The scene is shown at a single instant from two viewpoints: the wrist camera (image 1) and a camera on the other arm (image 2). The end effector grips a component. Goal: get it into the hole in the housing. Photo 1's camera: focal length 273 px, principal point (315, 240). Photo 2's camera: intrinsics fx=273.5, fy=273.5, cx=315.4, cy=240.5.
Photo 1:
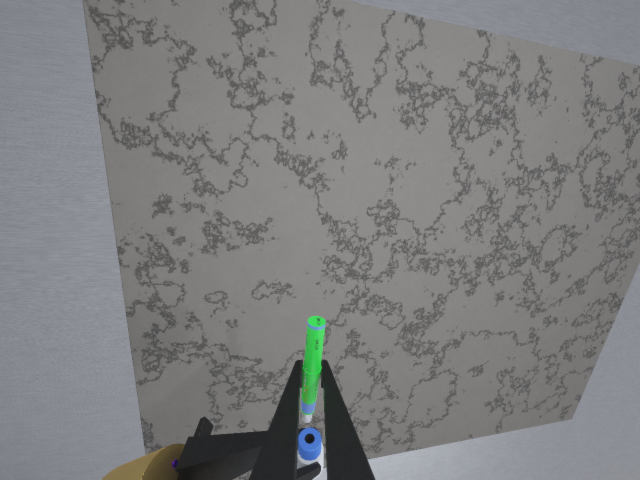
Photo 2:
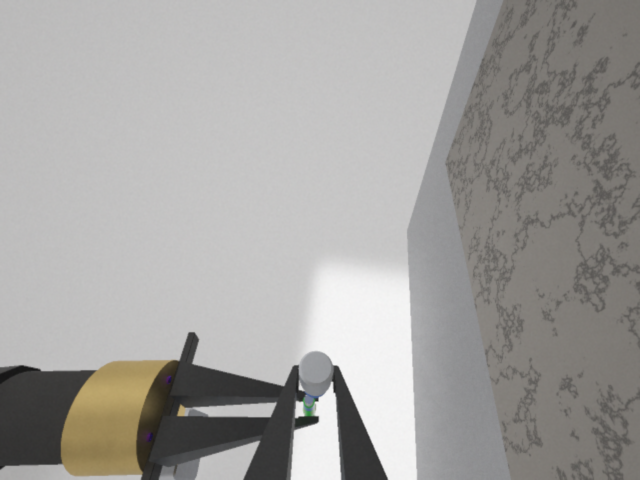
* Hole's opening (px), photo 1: (309, 438)
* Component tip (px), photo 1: (306, 418)
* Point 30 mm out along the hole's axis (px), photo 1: (309, 402)
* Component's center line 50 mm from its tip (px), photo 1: (313, 349)
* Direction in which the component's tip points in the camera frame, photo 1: [-0.08, 0.94, 0.33]
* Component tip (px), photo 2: (308, 399)
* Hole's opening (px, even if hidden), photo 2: (315, 384)
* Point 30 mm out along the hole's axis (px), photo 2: (315, 399)
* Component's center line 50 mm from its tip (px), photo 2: (309, 412)
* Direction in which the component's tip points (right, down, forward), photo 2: [0.01, -0.65, -0.76]
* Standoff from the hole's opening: 22.5 mm
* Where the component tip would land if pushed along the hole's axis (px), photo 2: (308, 387)
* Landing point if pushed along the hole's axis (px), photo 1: (307, 445)

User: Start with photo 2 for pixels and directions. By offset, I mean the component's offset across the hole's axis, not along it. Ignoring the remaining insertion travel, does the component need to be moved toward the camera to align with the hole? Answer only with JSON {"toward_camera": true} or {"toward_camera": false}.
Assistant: {"toward_camera": false}

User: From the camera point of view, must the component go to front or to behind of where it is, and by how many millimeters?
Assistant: To behind, 1.6 mm

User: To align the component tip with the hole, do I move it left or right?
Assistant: Right

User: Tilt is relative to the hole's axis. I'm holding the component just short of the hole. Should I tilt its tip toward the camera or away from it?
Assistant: Away from the camera.

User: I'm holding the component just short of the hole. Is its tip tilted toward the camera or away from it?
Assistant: Toward the camera.
